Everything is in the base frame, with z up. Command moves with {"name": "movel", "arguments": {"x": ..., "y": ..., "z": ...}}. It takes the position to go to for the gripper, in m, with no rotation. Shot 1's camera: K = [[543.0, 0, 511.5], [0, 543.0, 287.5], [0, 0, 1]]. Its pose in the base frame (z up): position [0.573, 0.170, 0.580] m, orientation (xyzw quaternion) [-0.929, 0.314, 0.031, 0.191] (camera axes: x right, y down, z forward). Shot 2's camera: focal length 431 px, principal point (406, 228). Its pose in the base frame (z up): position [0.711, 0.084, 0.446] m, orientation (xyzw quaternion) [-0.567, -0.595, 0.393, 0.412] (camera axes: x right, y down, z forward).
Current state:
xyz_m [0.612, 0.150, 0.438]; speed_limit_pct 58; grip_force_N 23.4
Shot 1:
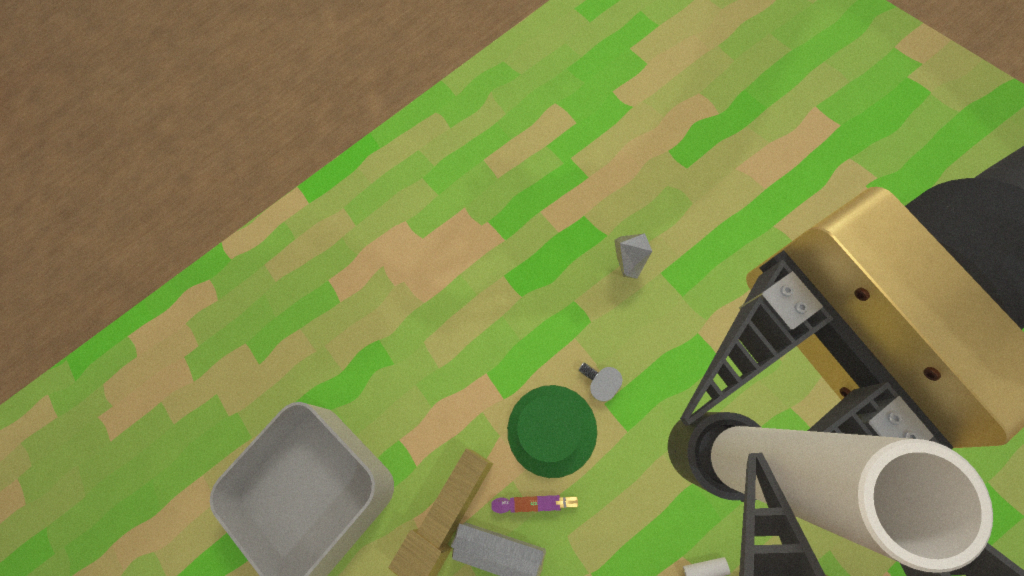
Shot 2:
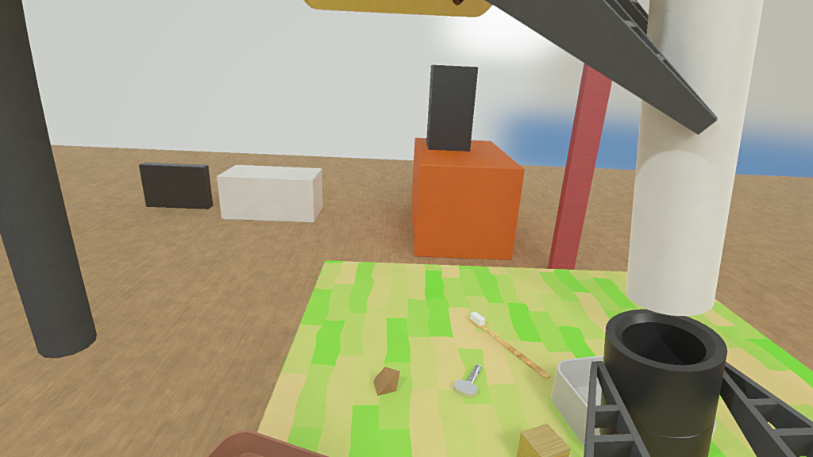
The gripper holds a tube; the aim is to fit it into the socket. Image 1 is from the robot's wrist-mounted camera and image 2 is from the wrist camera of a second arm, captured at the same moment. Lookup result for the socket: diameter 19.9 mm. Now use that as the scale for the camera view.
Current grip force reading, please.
23.4 N

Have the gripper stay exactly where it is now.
{"name": "movel", "arguments": {"x": 0.612, "y": 0.150, "z": 0.438}}
